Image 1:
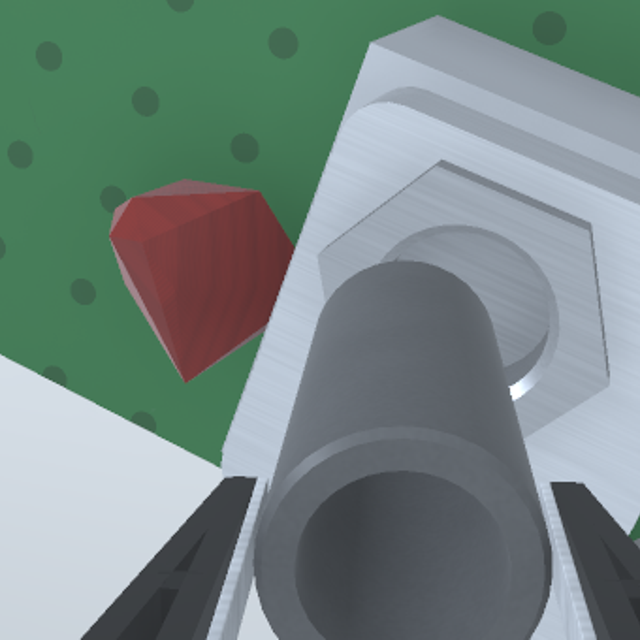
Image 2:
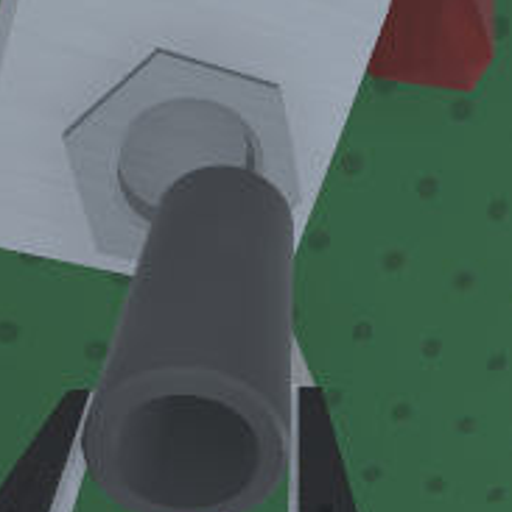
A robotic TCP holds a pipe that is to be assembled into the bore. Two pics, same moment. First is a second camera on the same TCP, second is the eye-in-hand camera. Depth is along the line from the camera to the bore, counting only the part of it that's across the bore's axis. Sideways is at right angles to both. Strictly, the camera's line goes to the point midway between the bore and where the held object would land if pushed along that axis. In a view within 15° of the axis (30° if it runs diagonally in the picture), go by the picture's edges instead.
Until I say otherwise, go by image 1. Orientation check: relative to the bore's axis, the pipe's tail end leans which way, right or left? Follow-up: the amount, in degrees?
right, 9 deg
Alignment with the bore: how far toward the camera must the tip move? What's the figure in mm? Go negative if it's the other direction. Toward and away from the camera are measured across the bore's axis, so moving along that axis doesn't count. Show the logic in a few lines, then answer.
Image 1: tip at (404, 349), bore at (459, 319)
Image 2: tip at (224, 228), bore at (188, 172)
Let g be the gap along the axis, d the offset away from image 1's camera, and s the offset to the right in image 1
s ≈ -6.2 mm
In image 1 it looks 8.5 mm out along the axis: 0.39 g + 0.92 d + 0.04 s = 8.5
In image 2 it looks 13.9 mm out along the axis: 0.36 g - 0.76 d - 0.55 s = 13.9
Solving: g = 26.0 mm, d = -1.5 mm
=> -1.5
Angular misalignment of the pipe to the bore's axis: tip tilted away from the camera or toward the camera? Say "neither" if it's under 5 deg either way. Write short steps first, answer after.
Tip at (404, 349)
50 mm back along its center line: (403, 485)
If it were straight, that would be at (314, 504)
The difference has a component of 54.5 px toward the camera
At about 7.18 px/mm, that's 54.5 / 7.18 = 7.6 mm
Its tail end leans asin(7.6 / 50) = 9° that way, so its tip points away from the camera
=> away
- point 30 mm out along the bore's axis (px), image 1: (429, 384)
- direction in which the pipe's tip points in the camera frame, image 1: [0.03, -0.17, 0.98]
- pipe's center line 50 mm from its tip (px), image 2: (199, 371)
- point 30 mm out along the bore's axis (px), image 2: (202, 220)
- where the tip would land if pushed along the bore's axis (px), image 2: (209, 185)
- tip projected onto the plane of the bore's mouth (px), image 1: (434, 297)
